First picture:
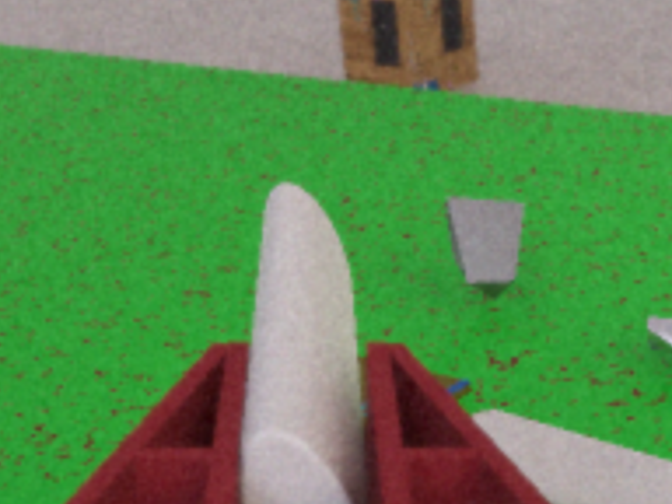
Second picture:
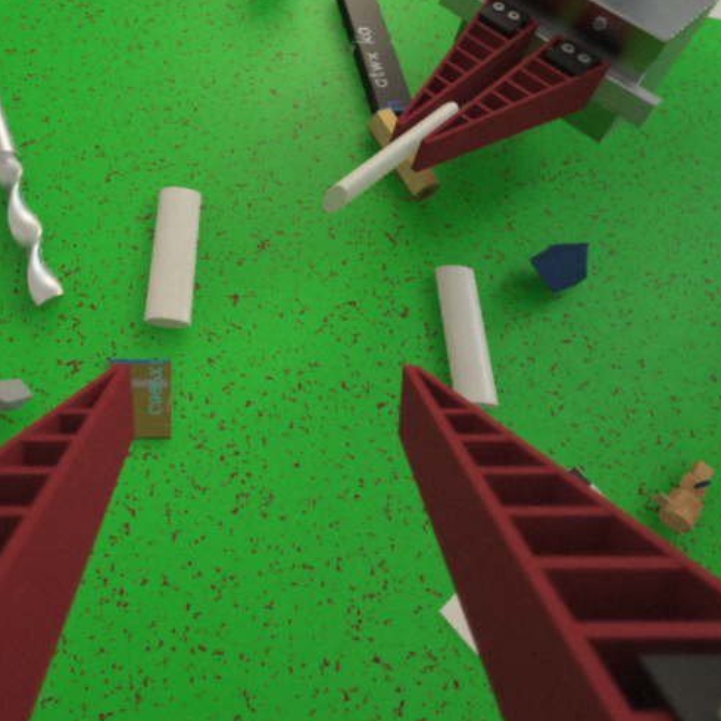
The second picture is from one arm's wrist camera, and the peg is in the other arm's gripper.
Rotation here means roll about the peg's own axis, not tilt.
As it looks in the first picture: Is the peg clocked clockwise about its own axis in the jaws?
no
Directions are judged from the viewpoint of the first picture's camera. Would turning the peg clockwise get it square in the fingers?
yes
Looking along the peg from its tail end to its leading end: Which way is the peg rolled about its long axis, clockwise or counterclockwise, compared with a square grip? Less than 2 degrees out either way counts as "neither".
counterclockwise
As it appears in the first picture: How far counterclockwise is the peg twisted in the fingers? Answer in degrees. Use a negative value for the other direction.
19
